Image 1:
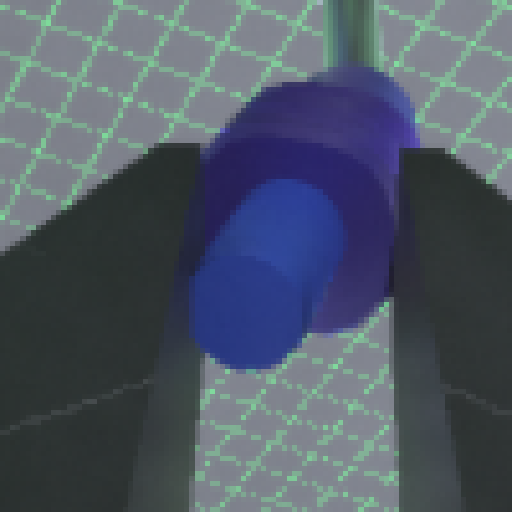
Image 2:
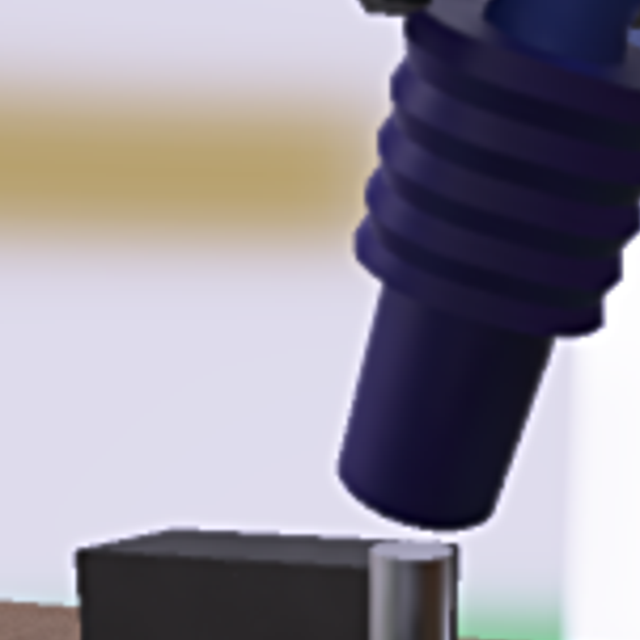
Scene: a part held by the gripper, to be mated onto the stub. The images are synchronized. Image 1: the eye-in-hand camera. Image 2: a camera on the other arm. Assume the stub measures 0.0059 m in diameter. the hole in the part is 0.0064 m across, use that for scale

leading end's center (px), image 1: [353, 124]
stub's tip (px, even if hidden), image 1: [355, 90]
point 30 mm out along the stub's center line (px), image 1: [370, 316]
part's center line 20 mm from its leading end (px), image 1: [312, 194]
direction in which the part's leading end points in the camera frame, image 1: [0.23, -0.16, 0.96]
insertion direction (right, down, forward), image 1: [0.02, -0.49, 0.87]
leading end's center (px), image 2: [416, 487]
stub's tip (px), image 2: [411, 549]
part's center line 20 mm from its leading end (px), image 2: [501, 205]
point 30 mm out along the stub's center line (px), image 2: [422, 79]
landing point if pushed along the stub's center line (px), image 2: [414, 546]
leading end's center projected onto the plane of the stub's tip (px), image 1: [351, 97]

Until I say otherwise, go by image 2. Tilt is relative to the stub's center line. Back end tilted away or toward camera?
toward

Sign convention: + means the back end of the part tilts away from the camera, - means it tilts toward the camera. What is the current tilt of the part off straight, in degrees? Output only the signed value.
-19

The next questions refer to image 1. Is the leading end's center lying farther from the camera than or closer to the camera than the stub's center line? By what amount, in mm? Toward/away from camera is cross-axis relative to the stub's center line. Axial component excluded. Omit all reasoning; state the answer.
0.8 mm farther

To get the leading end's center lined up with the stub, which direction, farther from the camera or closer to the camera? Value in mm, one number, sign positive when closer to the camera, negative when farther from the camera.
0.8
